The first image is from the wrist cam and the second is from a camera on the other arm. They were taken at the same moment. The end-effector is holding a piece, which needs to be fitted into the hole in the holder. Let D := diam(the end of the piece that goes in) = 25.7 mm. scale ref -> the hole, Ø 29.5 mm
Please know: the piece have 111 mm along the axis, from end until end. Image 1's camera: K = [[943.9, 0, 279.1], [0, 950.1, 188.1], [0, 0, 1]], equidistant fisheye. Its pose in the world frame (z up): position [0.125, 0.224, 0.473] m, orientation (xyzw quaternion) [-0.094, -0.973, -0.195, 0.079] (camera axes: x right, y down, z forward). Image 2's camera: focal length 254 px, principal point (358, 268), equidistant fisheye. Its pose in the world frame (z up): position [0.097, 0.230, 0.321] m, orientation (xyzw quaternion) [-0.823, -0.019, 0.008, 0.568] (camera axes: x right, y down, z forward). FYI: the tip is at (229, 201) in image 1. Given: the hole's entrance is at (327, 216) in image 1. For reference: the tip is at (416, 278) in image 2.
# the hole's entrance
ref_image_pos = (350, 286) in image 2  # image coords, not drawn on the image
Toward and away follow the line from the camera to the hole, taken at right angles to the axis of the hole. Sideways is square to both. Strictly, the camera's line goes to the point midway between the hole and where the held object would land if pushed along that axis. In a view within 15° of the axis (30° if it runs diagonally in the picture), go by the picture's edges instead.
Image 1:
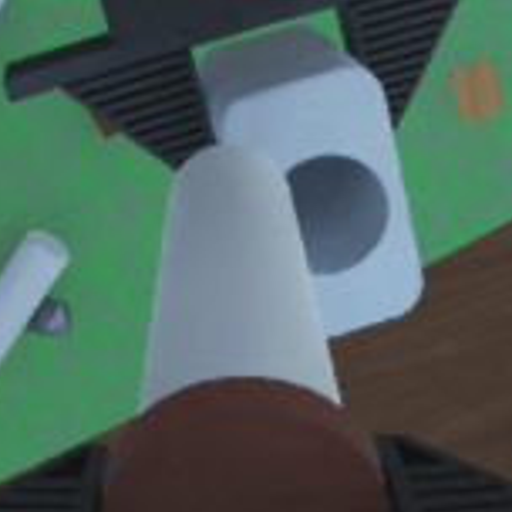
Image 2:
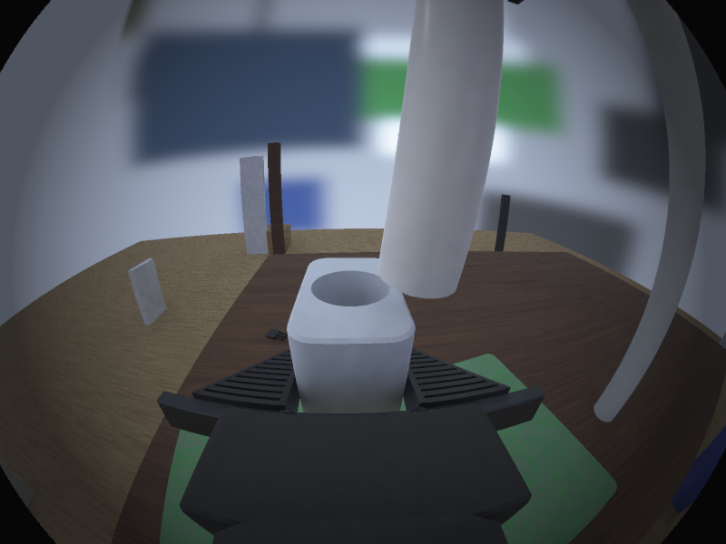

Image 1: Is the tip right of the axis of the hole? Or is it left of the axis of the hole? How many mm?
left, 17.6 mm
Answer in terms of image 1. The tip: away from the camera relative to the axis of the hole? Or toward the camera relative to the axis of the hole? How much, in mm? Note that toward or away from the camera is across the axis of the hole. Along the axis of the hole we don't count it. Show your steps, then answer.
Image 1: tip at (229, 201), hole at (327, 216)
Image 2: tip at (416, 278), hole at (350, 286)
Let g be the gap along the axis, d the offset away from image 1's camera, and s the offset to the right in image 1
s ≈ -17.6 mm
In image 1 it looks -13.5 mm out along the axis: 0.43 g + 0.9 d + 0.09 s = -13.5
In image 2 it looks 2.2 mm out along the axis: 0.9 g + 0.44 d - 0.09 s = 2.2
Solving: g = 9.3 mm, d = -17.7 mm
Final answer: toward, 17.7 mm
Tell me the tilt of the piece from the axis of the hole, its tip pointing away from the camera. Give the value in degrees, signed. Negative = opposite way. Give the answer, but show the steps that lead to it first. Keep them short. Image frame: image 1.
If it were straight, the piece would be seen about 22° from end-on
It's seen about 18° from end-on
Its back end leans 22 - 18 = 4° toward the camera, so its tip points away from the camera
Final answer: 4
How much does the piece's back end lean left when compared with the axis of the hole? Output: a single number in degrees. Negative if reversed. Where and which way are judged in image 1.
5
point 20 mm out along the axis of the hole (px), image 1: (348, 251)
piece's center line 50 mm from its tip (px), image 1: (234, 299)
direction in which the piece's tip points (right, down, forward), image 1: [-0.06, -0.30, 0.95]
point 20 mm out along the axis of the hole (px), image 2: (350, 233)
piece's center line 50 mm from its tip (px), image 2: (449, 114)
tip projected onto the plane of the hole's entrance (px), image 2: (413, 304)
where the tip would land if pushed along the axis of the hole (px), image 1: (224, 186)
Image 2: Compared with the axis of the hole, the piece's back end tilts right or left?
right
